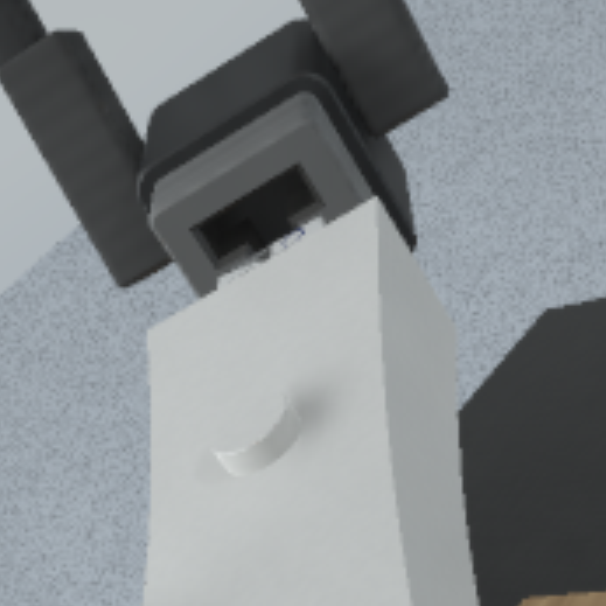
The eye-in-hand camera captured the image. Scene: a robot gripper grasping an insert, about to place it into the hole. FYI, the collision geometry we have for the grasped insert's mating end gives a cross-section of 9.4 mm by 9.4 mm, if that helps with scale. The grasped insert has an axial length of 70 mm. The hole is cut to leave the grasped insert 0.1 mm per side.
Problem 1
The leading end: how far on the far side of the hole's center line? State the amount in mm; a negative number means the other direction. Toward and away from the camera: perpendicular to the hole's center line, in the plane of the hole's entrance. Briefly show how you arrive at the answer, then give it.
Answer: Leading end at (300, 291), hole at (277, 249)
Gap along the axis ≈ 10.1 mm
Pushed straight in, it lands at (299, 243)
Its miss has a component of 6.6 px toward the camera
Scale that way ≈ 11.56 px/mm
Offset = 6.6 / 11.56 = 0.6 mm
Answer: -0.6
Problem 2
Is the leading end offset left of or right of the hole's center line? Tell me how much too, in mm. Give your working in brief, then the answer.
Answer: Leading end at (300, 291), hole at (277, 249)
Gap along the axis ≈ 10.1 mm
Pushed straight in, it lands at (299, 243)
Its miss has a component of 21.9 px right
Scale that way ≈ 11.91 px/mm
Offset = 21.9 / 11.91 = 1.8 mm
Answer: Right, 1.8 mm
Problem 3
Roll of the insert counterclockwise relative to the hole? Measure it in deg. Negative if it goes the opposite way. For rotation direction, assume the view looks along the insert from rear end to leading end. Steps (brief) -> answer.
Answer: Across its leading end, its midline runs from (253, 318) to (349, 263)
Matched to the hole, that would run from (252, 318) to (349, 263)
So it's rolled about 0°
Answer: 0
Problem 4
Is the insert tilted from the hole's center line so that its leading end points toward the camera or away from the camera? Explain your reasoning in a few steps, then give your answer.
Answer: If it were straight, the insert would be seen about 23° from end-on
It's seen about 26° from end-on
Its rear end leans 26 - 23 = 3° away from the camera, so its leading end points toward the camera
Answer: Toward
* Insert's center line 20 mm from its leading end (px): (304, 420)
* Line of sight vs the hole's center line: 22°
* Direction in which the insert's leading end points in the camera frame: [-0.02, -0.66, 0.75]
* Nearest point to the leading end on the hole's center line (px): (277, 298)
